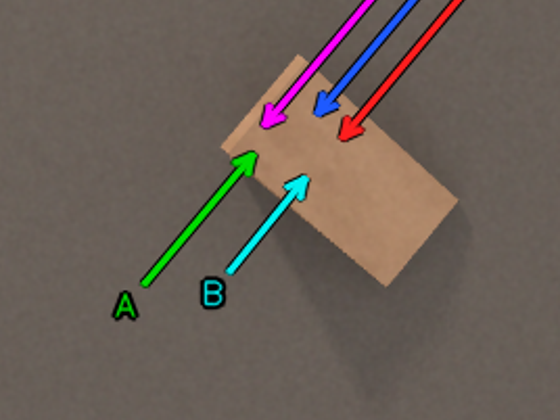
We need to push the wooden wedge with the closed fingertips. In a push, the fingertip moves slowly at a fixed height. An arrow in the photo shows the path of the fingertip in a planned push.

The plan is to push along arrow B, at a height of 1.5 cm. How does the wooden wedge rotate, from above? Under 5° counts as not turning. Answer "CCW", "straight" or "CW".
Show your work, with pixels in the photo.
The push goes from [229, 271] to [304, 179].
In the photo, it goes mostly up.
The center of mass is at [323, 159].
The push's line passes through the center of mass.
Pushing up, through the center of mass, slides it with almost no turn.
Answer: straight
